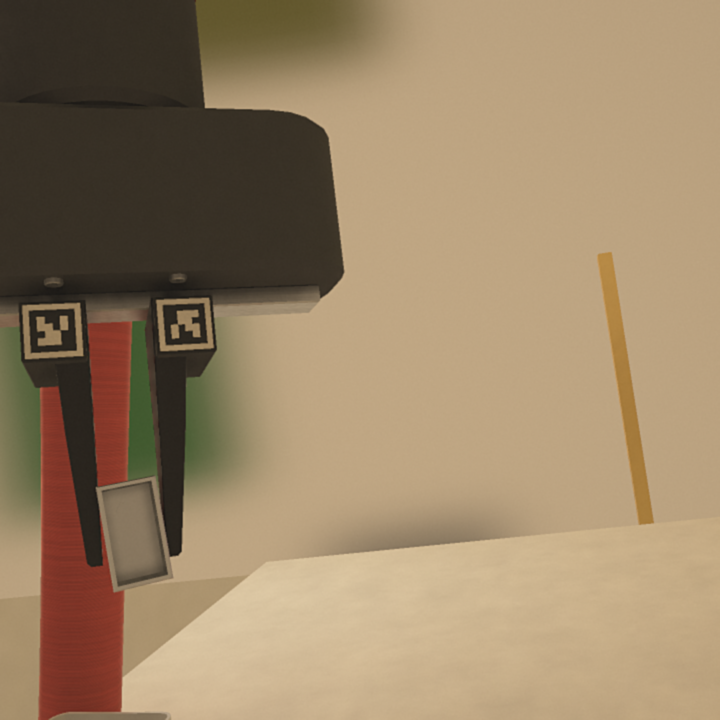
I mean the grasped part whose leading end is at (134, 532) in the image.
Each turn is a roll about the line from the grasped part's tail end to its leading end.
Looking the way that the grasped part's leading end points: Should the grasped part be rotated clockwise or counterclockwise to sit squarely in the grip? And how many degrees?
Counterclockwise, 6°
